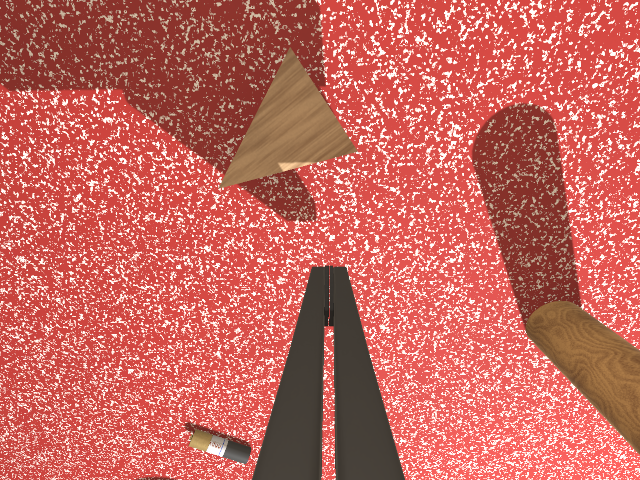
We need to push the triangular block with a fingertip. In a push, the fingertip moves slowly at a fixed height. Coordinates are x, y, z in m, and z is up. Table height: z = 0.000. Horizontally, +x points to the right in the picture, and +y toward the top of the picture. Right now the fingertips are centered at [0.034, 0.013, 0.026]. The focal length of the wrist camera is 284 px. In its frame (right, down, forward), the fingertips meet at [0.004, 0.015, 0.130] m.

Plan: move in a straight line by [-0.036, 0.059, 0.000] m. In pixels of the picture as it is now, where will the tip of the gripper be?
[237, 136]

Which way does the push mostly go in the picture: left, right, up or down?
up

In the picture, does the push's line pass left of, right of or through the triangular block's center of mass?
Left of it

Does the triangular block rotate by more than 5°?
Yes

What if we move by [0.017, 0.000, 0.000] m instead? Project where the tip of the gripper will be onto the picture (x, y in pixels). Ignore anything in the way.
[365, 273]

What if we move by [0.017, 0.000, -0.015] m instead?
[363, 259]
